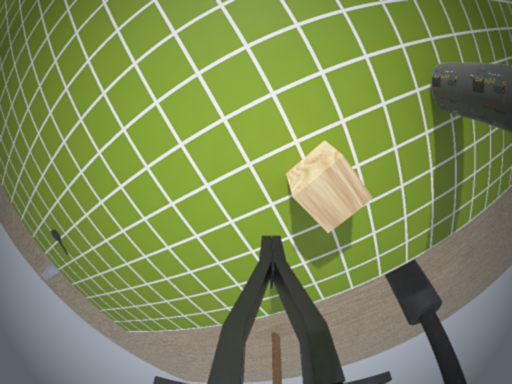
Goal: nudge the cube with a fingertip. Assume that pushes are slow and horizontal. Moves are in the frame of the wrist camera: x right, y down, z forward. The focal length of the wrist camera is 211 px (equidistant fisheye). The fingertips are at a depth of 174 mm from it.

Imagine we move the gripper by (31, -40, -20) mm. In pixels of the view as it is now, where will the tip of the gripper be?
(313, 199)

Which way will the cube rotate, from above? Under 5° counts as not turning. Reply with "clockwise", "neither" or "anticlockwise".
clockwise
